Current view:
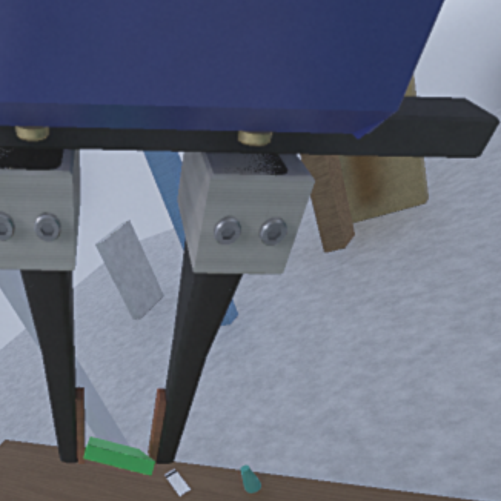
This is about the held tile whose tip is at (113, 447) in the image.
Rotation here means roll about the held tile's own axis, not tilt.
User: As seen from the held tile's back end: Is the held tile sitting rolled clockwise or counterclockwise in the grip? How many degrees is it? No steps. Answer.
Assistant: Clockwise, 13.6 degrees

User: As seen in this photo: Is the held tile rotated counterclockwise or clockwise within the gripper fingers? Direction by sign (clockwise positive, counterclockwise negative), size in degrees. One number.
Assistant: 13.6
